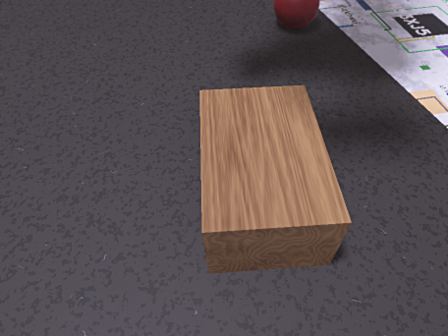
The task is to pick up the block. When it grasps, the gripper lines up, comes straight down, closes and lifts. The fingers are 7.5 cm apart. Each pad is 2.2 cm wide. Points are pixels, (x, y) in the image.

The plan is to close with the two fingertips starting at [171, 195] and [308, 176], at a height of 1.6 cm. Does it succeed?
No
